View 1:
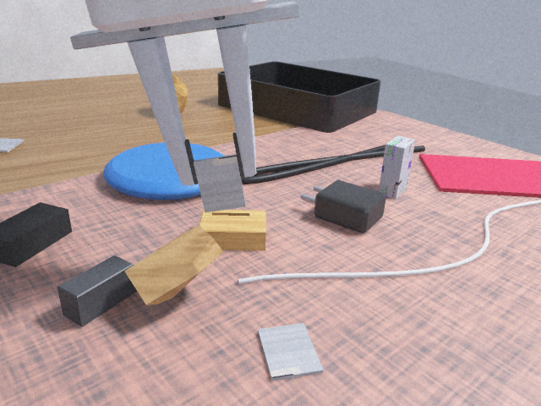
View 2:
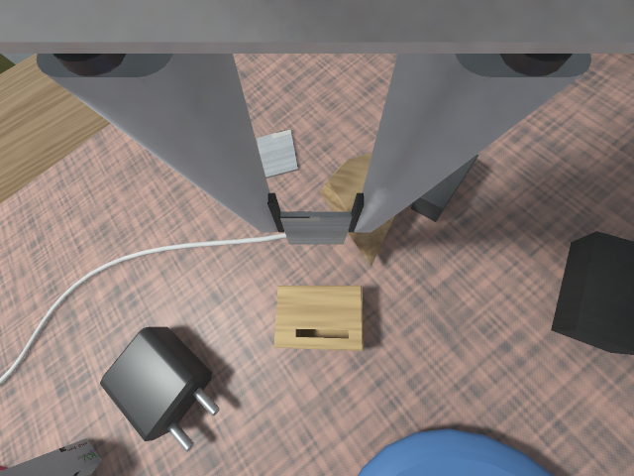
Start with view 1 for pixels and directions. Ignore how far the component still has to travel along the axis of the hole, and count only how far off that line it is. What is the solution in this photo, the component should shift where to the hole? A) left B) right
B
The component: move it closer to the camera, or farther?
Farther
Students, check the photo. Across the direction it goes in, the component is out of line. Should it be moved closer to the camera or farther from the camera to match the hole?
Farther
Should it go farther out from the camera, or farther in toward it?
Farther out from the camera, 38.4 mm.
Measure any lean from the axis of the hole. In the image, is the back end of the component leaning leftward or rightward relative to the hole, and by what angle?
Leftward, 10°
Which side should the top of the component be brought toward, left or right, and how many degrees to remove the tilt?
Right, 10°
